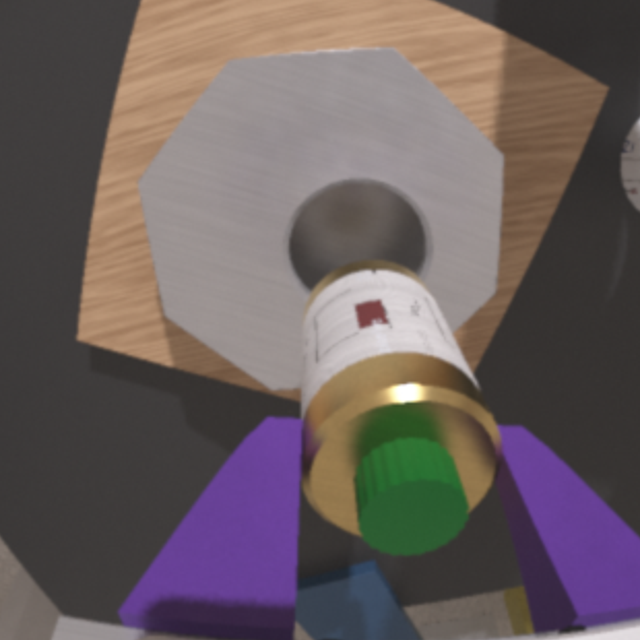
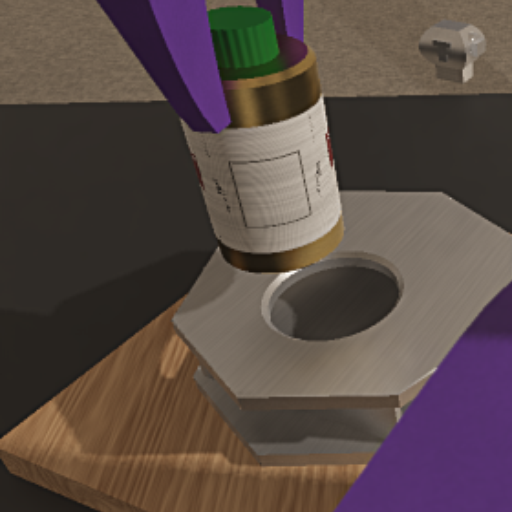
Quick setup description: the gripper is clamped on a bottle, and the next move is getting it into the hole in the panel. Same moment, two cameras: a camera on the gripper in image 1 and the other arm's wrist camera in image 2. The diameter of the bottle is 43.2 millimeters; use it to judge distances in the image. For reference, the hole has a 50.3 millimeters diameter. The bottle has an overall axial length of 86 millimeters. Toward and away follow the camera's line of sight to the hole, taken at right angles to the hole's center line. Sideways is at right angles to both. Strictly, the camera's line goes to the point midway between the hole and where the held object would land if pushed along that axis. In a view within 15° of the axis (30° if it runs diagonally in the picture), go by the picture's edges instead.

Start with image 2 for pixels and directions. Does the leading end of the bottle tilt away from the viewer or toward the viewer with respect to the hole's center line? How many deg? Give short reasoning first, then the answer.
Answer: Leading end at (284, 240)
50 mm back along its center line: (257, 122)
If it were straight, that would be at (255, 121)
The difference has a component of 1.3 px toward the viewer
At about 1.29 px/mm, that's 1.3 / 1.29 = 1.0 mm
Its rear end leans asin(1.0 / 50) = 1° that way, so its leading end points away from the viewer
Answer: 1° away
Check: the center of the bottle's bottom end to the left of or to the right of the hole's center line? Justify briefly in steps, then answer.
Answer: Leading end at (284, 240), hole at (334, 292)
Gap along the axis ≈ 26.8 mm
Pushed straight in, it lands at (298, 294)
Its miss has a component of 35.8 px to the left
Scale that way ≈ 2.71 px/mm
Offset = 35.8 / 2.71 = 13.2 mm
Answer: Left
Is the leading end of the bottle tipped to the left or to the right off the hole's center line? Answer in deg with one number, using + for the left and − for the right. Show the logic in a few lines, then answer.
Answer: Leading end at (284, 240)
50 mm back along its center line: (257, 122)
If it were straight, that would be at (255, 121)
The difference has a component of 1.8 px to the right
At about 3.26 px/mm, that's 1.8 / 3.26 = 0.6 mm
Its rear end leans asin(0.6 / 50) = 1° that way, so its leading end points to the left
Answer: +1
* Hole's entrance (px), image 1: (358, 252)
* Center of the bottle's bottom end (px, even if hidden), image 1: (369, 320)
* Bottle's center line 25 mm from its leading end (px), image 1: (378, 359)
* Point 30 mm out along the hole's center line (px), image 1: (365, 285)
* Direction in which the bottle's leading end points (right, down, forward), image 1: [-0.03, -0.50, 0.87]
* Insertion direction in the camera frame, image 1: [-0.02, -0.51, 0.86]
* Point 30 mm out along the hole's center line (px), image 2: (321, 232)
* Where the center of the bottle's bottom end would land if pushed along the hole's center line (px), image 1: (362, 287)
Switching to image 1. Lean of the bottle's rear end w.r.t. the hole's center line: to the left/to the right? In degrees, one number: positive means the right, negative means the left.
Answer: +1
